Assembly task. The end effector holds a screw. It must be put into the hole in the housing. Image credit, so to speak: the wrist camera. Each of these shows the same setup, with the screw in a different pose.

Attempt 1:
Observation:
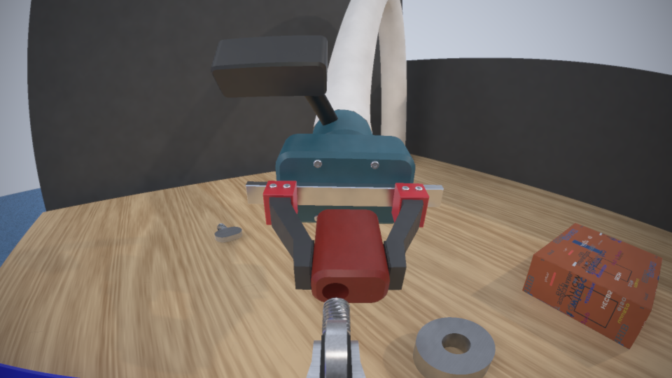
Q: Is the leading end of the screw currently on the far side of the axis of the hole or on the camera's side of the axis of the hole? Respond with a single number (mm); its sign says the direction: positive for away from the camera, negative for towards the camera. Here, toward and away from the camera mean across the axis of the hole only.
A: -4.6

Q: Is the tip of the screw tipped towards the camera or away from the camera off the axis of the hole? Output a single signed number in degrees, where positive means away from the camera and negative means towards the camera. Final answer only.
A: 0

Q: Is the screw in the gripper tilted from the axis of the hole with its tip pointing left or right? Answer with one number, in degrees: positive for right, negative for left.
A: 0

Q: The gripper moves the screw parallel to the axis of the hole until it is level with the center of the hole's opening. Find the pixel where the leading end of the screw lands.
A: (336, 284)

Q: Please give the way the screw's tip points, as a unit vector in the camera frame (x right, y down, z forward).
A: [0.01, -0.47, 0.88]

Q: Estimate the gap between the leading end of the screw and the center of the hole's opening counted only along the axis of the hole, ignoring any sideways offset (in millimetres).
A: 11.2

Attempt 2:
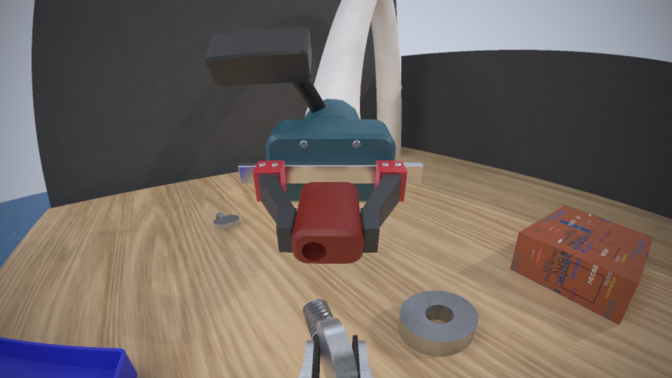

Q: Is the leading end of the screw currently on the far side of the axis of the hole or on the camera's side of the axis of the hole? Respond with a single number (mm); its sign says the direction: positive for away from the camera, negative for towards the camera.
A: 0.9

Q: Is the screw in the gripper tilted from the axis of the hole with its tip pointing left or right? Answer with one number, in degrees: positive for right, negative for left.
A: -18

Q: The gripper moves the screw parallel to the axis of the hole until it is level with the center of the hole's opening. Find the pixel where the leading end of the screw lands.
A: (318, 253)

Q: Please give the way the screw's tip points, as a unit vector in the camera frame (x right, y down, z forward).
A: [-0.31, -0.45, 0.84]

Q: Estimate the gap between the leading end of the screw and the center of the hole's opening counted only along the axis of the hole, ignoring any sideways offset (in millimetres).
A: 30.7

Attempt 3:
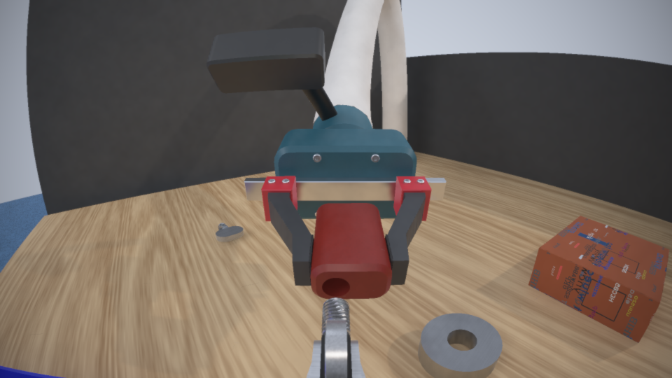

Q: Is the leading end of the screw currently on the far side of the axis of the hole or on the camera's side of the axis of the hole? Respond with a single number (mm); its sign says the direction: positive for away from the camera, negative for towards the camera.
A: 0.0

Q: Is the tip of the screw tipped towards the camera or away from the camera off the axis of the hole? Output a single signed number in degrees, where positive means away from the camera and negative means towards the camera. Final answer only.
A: 0

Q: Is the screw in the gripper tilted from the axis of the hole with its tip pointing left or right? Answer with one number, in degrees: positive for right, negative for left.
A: 0

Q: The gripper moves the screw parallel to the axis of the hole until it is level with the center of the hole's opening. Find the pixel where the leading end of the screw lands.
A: (335, 287)

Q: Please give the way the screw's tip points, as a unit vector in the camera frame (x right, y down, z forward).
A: [0.00, -0.48, 0.88]

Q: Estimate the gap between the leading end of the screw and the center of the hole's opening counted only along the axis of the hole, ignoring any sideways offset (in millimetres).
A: 9.4

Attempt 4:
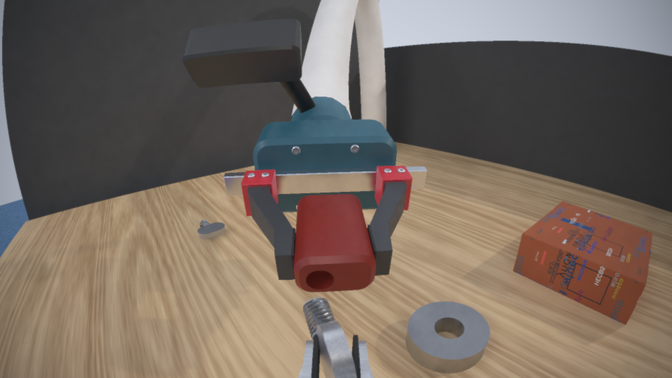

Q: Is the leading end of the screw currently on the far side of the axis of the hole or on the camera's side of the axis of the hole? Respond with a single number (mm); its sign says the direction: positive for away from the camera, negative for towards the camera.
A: 1.2

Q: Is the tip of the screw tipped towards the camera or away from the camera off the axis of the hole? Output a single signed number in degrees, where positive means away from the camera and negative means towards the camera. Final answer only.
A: -5

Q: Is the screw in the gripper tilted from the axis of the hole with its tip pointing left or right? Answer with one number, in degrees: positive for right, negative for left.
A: -13

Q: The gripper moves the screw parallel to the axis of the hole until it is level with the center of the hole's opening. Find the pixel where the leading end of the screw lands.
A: (314, 282)

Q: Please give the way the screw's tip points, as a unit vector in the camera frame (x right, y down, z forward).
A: [-0.30, -0.54, 0.79]

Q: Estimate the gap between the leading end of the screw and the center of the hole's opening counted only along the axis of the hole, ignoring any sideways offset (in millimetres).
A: 11.2

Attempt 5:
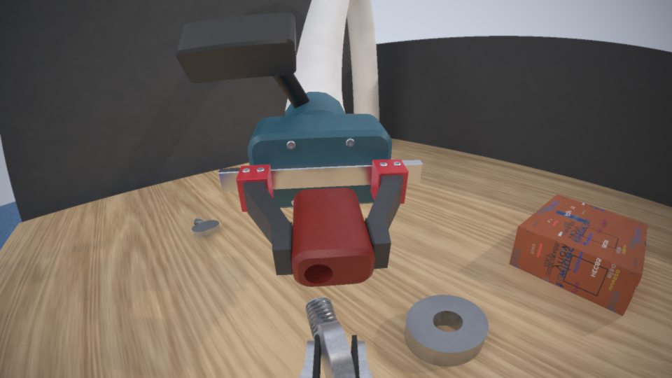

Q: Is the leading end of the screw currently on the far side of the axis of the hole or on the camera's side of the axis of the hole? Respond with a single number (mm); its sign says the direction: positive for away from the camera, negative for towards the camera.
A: 4.0

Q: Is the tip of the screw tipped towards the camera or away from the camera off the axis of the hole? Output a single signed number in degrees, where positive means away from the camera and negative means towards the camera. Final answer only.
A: -3

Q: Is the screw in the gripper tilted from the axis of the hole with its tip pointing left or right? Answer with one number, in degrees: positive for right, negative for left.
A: -9

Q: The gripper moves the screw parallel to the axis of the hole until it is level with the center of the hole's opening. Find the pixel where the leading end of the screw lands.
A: (316, 281)

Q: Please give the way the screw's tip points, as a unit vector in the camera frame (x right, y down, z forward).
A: [-0.26, -0.54, 0.80]

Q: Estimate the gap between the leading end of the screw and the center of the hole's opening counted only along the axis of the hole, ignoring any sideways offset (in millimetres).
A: 11.6

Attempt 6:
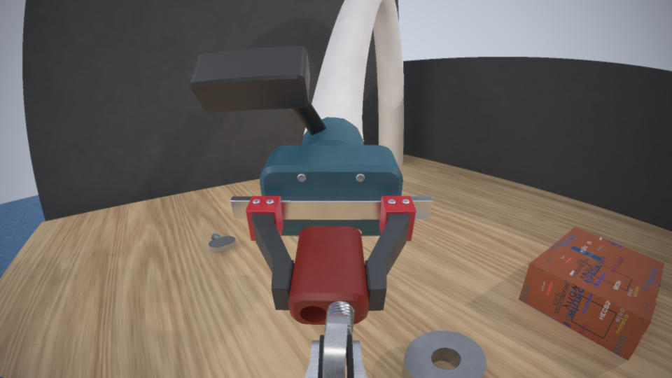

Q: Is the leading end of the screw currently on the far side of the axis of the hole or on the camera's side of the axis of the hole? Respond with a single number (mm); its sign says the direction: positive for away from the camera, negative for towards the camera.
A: -7.4

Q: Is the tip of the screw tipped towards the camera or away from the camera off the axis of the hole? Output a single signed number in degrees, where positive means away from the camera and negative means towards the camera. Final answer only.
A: 10

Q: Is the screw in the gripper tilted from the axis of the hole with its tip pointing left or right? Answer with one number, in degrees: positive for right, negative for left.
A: 4

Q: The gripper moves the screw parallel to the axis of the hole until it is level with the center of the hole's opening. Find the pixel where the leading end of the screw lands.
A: (340, 303)

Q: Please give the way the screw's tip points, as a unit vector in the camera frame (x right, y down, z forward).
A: [0.07, -0.31, 0.95]

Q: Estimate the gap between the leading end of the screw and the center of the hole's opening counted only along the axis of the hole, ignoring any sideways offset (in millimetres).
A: 3.6
